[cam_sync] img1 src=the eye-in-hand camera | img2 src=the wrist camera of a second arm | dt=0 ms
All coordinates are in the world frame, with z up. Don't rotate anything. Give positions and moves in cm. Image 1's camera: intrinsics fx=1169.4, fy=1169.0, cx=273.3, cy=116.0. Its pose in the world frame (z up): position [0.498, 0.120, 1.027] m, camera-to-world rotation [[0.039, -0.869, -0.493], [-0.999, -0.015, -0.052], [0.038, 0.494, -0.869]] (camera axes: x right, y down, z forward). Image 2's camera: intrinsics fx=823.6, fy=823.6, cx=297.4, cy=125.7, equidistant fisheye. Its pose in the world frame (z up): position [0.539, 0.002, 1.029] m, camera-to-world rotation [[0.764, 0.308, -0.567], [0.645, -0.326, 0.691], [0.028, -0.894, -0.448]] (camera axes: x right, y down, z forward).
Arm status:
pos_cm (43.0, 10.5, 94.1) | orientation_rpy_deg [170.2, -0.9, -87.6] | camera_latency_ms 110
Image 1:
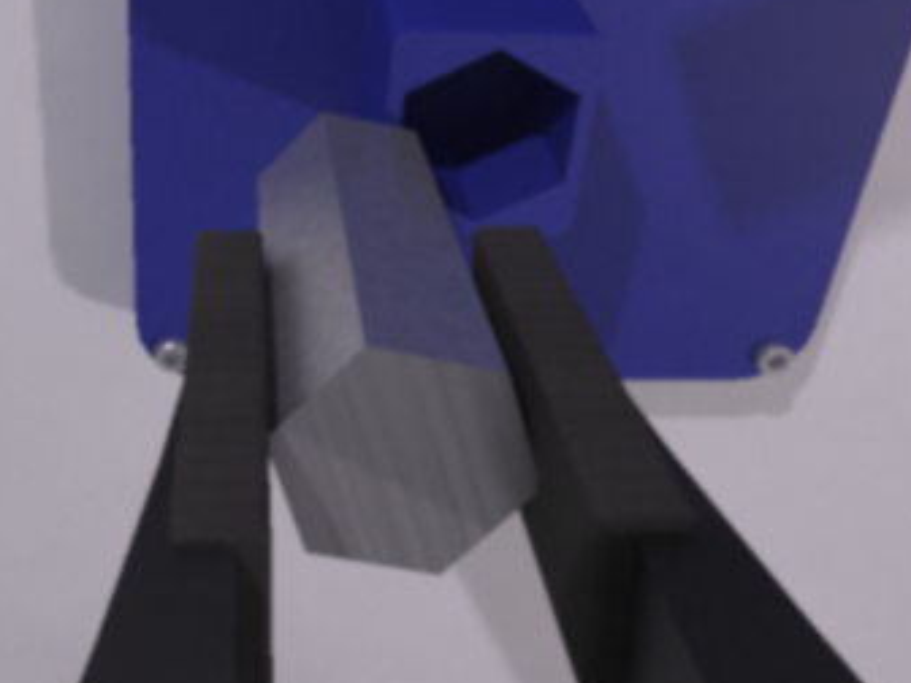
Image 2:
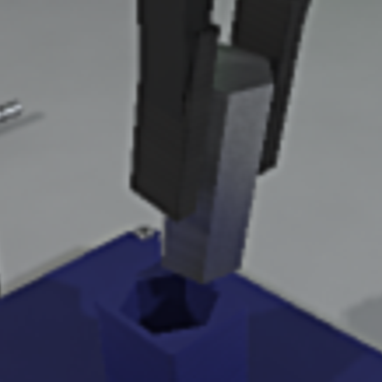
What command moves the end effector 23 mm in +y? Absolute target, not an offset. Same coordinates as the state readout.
(43.0, 12.8, 94.1)
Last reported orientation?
[170.2, -0.9, -87.6]
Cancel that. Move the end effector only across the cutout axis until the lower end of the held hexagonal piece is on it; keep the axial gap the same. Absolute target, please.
(43.6, 9.0, 94.1)
